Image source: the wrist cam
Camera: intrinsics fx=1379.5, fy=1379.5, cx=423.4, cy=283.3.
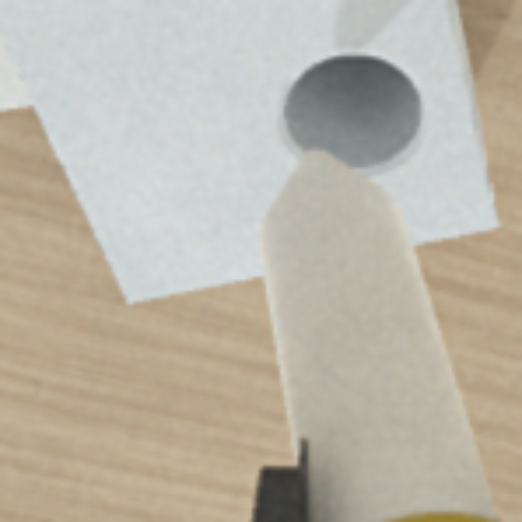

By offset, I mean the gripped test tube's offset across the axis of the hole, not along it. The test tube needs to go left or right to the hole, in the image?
Right
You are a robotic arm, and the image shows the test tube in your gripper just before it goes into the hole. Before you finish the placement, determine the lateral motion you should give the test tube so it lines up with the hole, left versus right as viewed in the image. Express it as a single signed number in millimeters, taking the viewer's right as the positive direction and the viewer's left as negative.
+6.4 mm
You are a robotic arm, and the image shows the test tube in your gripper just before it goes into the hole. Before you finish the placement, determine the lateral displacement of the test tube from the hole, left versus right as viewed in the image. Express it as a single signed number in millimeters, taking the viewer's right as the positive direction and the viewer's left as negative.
-6.4 mm
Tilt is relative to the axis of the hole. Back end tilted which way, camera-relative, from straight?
Toward the camera.
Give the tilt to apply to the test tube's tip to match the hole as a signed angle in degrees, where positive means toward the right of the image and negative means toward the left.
+7°
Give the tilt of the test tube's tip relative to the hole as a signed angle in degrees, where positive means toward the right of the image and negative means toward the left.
-7°
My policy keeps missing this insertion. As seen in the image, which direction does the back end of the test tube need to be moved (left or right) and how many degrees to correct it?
Left, 7 degrees
